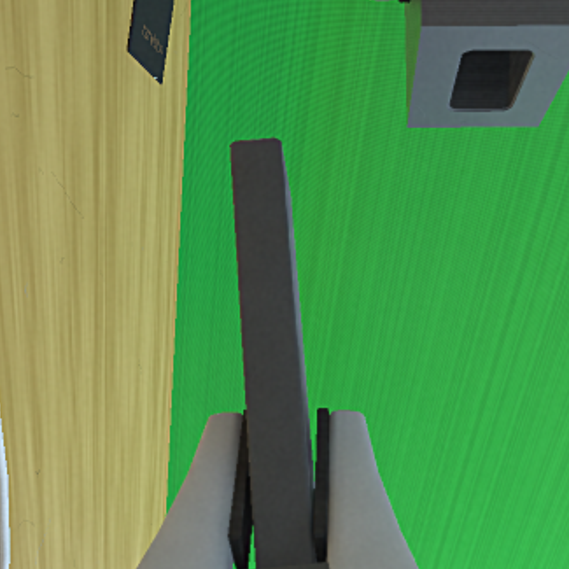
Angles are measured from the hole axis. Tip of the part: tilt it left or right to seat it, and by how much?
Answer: Right by 5°

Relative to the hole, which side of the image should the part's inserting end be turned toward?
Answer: Right

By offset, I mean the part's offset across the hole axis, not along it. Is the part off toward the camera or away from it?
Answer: away

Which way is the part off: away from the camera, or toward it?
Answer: away

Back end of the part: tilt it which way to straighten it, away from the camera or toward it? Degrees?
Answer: Away from the camera, 15°

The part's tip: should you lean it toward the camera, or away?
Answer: toward

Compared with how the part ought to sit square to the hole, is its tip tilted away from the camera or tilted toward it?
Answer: Away from the camera

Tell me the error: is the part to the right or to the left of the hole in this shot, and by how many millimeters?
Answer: To the left, 29.4 millimeters

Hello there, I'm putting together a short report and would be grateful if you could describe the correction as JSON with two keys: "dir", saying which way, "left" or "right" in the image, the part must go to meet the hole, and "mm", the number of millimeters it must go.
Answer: {"dir": "right", "mm": 29.4}
